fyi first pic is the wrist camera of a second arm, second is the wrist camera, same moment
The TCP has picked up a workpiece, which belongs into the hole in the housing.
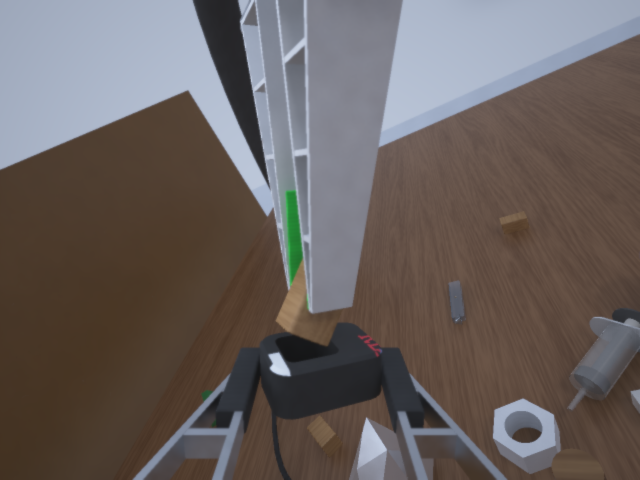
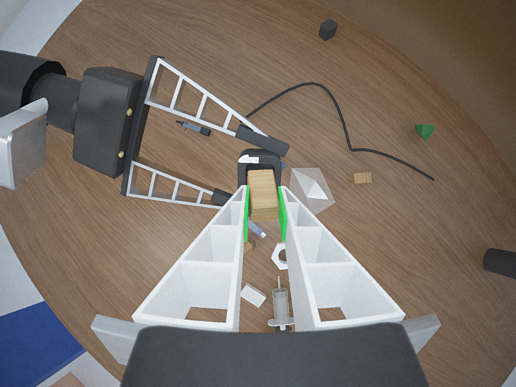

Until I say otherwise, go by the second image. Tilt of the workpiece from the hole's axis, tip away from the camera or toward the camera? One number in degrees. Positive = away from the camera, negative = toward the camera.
-29

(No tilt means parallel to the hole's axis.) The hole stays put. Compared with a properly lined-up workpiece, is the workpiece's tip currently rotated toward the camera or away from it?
The tip is rotated 29° toward the camera.

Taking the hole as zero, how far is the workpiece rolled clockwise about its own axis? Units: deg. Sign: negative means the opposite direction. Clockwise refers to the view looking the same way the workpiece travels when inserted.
0

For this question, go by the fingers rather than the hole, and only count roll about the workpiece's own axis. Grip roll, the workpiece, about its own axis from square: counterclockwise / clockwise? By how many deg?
1° clockwise

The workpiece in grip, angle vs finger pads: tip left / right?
left

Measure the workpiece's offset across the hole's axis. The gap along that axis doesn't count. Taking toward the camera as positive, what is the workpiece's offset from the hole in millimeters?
2 mm

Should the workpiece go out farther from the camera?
Yes
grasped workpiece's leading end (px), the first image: (300, 333)
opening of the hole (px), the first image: (306, 345)
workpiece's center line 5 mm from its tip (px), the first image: (306, 321)
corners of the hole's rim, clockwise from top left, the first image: (272, 338), (321, 329), (341, 352), (287, 364)
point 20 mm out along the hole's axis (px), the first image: (304, 295)
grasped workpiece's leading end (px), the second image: (259, 177)
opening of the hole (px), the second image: (259, 177)
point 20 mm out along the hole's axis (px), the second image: (259, 189)
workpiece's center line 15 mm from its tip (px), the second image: (262, 195)
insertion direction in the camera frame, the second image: [0.02, -0.45, 0.90]
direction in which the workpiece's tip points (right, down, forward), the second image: [-0.11, -0.82, 0.56]
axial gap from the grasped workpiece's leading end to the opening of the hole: 5 mm
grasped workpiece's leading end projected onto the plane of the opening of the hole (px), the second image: (259, 174)
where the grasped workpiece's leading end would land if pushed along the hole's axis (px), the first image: (301, 346)

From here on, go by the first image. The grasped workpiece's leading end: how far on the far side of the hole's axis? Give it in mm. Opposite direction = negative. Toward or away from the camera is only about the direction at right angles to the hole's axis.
-1

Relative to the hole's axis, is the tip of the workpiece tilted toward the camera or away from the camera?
toward

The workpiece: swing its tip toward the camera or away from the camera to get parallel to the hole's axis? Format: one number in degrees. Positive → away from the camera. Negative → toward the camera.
18
